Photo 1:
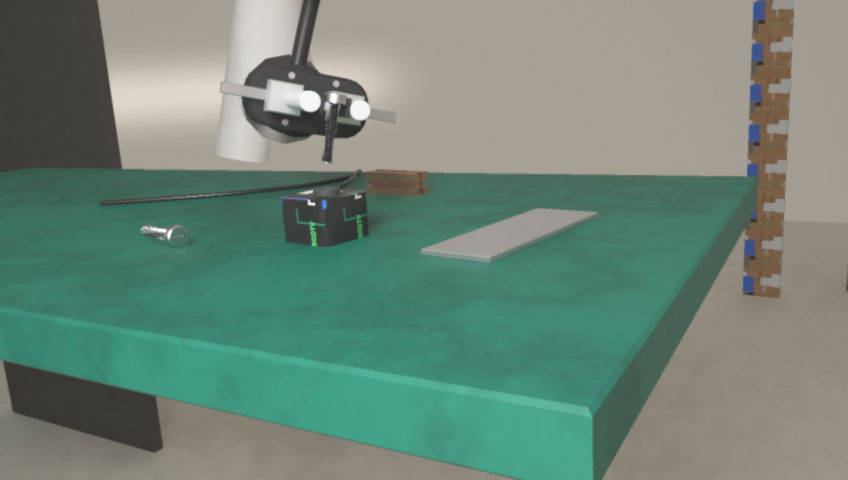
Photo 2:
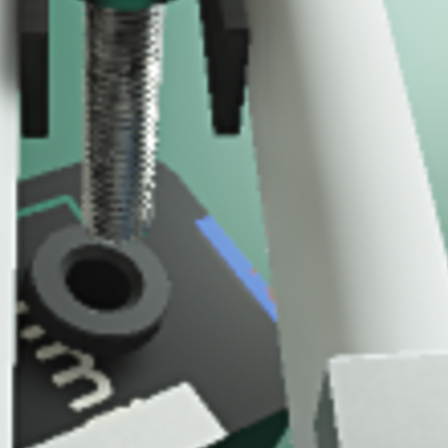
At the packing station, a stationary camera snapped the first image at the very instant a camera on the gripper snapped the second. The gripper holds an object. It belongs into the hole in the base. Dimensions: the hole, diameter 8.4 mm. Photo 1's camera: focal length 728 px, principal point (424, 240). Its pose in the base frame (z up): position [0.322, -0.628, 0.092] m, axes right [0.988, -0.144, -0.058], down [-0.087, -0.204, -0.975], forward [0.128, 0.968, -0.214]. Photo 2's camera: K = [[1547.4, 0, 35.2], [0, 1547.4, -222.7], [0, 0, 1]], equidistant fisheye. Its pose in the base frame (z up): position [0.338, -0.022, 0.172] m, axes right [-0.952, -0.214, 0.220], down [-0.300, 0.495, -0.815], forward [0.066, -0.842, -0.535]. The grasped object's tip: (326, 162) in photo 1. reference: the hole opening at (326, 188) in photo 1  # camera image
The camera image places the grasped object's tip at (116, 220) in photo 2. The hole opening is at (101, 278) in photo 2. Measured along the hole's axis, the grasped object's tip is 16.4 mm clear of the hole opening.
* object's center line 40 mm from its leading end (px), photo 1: (335, 102)
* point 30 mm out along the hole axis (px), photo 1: (322, 142)
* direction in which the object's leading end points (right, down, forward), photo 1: [-0.16, 0.98, 0.12]
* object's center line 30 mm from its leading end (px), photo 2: (123, 27)
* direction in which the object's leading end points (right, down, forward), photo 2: [0.01, 0.83, 0.56]
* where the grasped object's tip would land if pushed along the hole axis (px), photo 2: (81, 305)
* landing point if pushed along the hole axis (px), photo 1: (328, 187)
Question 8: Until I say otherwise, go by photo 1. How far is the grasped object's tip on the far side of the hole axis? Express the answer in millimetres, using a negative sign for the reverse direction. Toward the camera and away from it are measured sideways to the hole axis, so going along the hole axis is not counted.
+5.1
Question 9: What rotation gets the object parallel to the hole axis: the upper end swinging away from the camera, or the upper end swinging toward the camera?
toward
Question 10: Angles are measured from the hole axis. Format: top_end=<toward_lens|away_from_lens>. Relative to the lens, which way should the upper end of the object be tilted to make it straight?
top_end=toward_lens
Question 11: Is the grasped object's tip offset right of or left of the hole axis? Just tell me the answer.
right
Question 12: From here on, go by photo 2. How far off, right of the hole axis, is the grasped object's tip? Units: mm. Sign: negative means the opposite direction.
-0.9
